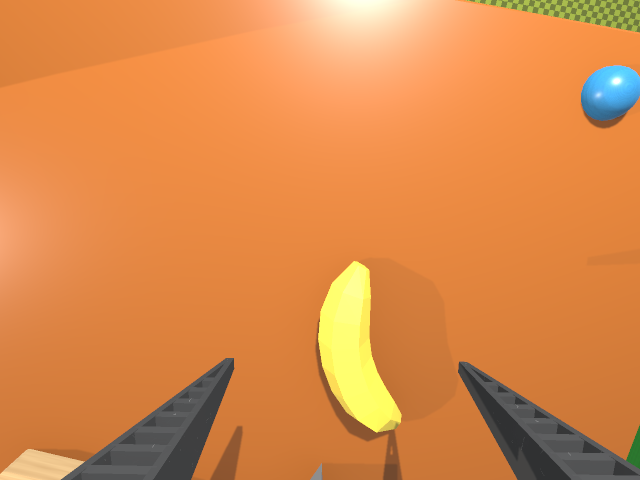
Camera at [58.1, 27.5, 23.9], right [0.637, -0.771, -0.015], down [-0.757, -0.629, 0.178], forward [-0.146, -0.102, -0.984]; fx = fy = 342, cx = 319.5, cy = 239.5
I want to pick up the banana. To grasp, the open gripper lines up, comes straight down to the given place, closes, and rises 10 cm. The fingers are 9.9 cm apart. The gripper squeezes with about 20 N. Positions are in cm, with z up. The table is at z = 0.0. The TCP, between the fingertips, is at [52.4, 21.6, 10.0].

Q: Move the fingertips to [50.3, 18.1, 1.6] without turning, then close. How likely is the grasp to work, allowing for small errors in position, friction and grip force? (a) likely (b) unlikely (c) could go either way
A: c

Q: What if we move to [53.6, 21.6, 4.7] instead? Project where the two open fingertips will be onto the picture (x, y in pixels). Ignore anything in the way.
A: [270, 300] and [438, 303]

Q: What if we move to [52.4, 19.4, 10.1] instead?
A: [273, 392] and [494, 396]

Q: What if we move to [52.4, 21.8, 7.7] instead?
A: [242, 335] and [436, 338]
